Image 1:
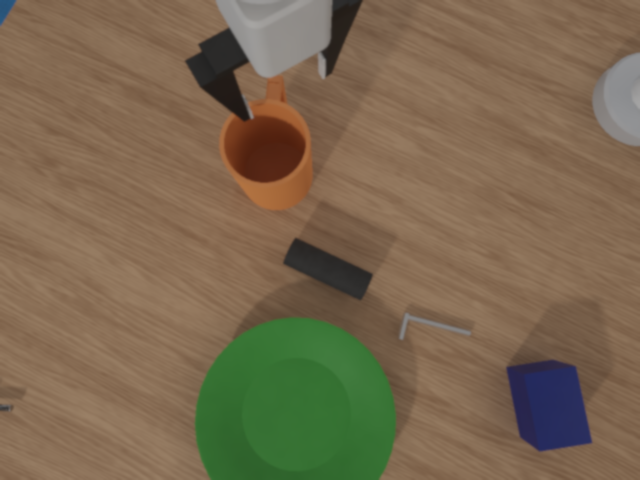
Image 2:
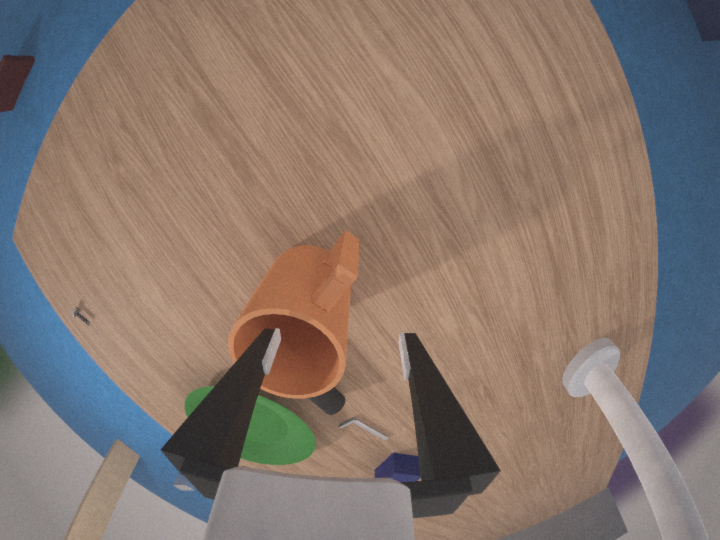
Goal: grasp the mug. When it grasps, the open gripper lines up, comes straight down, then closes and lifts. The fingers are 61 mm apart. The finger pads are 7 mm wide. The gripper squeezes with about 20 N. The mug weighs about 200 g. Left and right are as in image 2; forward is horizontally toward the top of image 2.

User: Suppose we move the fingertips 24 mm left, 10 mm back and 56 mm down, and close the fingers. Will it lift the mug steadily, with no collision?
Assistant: No
